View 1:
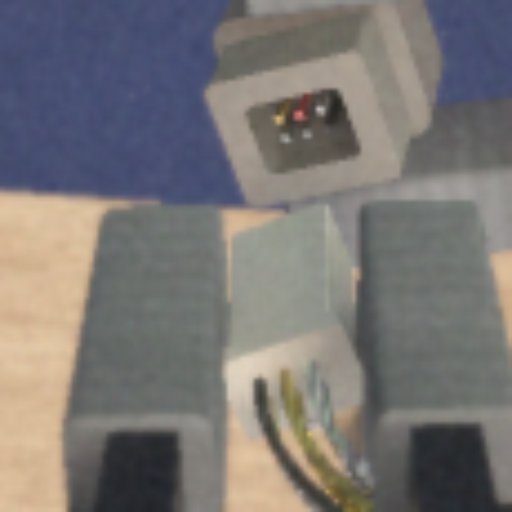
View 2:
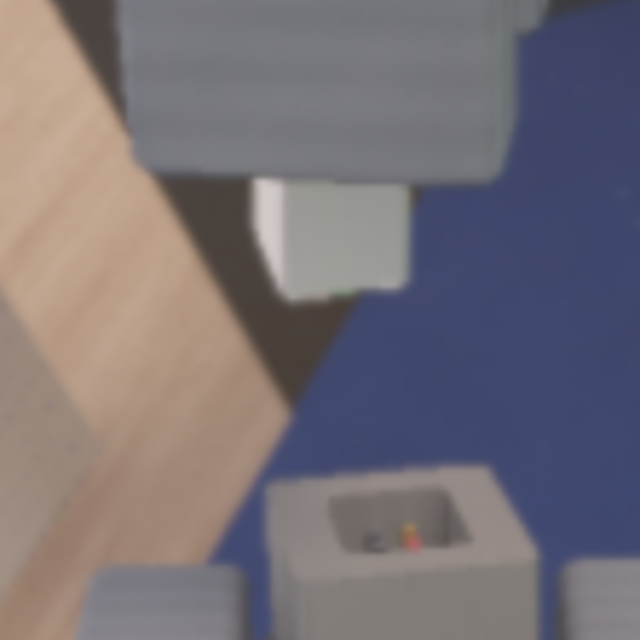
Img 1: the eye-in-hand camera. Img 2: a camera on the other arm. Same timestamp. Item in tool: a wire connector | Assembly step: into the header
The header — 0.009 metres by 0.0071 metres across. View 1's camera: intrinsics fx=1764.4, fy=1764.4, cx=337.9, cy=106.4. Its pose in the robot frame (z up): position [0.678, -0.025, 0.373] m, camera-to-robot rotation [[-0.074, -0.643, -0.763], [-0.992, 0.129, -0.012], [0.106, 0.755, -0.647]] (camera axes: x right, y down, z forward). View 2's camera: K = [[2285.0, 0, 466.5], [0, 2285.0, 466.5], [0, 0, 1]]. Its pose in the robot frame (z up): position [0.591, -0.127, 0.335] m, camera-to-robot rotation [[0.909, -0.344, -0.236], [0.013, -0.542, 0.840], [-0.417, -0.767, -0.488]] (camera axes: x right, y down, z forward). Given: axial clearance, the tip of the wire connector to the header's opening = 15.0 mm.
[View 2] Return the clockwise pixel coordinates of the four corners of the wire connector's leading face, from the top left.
[256, 234], [375, 220], [410, 288], [283, 303]
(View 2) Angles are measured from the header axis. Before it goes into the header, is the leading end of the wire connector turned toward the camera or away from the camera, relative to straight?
away
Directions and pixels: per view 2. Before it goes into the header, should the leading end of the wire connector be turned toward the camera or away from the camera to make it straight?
toward
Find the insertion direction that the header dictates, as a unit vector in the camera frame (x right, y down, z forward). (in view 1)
[0.15, -0.46, 0.88]
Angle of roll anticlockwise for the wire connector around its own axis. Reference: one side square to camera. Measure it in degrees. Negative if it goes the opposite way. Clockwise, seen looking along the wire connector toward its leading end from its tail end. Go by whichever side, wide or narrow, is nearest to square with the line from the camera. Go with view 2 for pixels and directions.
10
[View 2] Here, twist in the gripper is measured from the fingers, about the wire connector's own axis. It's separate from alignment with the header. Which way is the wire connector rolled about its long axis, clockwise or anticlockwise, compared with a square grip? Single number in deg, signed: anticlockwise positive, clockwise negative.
21
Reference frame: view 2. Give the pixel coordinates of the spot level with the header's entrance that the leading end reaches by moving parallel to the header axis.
[342, 528]
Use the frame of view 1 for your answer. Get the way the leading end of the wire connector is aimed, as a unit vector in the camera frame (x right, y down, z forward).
[-0.03, -0.43, 0.90]
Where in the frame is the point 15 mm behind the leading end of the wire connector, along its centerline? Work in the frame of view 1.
[293, 350]
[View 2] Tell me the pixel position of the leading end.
[331, 260]
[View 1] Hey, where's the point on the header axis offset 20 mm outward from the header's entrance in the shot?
[260, 250]
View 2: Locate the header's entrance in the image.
[396, 519]
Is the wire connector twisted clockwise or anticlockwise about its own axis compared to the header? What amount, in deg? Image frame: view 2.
Anticlockwise, 3°
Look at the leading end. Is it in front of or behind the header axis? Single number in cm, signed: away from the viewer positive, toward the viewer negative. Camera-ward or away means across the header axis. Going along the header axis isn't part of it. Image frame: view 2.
-0.11
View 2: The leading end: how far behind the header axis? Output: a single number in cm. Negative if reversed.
-0.11
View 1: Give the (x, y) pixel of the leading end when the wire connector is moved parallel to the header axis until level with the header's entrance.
[320, 160]
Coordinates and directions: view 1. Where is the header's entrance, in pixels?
[303, 132]
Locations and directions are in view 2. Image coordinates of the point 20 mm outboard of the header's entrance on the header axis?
[385, 160]
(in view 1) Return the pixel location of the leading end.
[291, 248]
